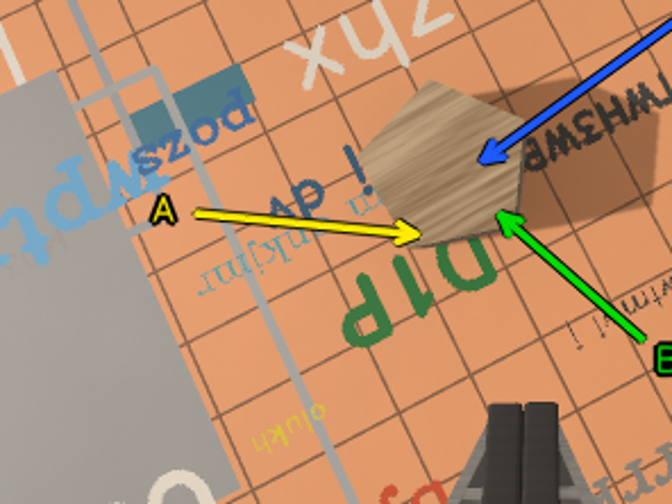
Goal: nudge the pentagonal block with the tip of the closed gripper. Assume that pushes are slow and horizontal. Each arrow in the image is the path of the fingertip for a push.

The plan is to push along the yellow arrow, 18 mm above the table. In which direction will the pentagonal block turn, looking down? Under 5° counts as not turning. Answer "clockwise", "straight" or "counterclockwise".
counterclockwise
